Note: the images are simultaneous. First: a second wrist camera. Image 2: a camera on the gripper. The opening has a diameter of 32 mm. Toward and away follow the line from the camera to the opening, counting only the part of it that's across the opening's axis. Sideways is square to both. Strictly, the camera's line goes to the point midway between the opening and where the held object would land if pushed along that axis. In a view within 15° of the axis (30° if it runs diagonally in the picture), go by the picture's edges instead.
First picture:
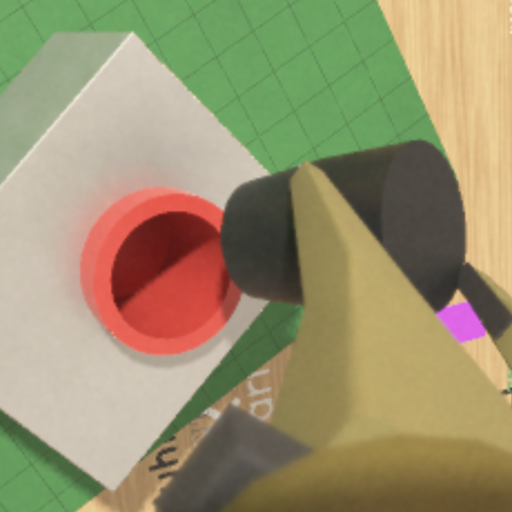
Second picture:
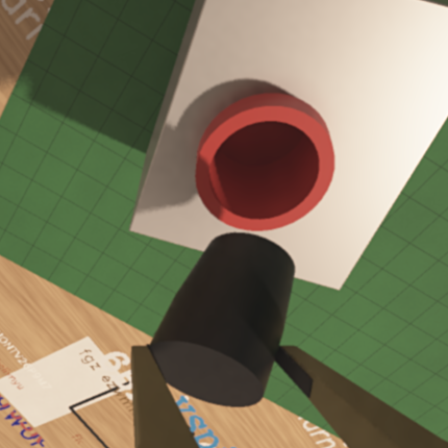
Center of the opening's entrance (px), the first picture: x=172, y=275
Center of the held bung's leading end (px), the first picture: x=257, y=239
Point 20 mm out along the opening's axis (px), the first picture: x=207, y=296
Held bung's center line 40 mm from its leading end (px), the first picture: x=426, y=226
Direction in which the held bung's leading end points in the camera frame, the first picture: [-0.71, 0.06, 0.70]
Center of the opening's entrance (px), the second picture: x=263, y=172
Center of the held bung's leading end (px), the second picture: x=250, y=261
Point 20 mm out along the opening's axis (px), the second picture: x=265, y=203
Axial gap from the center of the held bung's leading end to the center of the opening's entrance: 25 mm
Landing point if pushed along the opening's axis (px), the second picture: x=248, y=220
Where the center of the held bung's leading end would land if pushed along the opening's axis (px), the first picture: x=209, y=219

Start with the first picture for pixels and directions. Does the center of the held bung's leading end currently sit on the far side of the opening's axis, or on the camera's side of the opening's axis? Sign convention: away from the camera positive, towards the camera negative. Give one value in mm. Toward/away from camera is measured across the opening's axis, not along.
2

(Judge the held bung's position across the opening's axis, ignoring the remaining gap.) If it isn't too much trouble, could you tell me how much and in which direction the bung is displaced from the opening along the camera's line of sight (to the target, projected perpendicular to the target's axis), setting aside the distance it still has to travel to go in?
2 mm away from the camera

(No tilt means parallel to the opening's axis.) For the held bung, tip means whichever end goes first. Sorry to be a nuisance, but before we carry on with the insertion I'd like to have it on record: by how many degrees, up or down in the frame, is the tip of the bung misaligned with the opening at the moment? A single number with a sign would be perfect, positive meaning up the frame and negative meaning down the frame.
-22°

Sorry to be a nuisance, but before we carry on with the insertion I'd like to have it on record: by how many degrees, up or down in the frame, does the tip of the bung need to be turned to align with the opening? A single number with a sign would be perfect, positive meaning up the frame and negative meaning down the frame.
+22°

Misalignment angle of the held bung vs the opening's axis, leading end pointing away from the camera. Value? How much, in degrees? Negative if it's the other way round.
-18

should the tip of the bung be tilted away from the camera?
yes

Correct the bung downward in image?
Yes
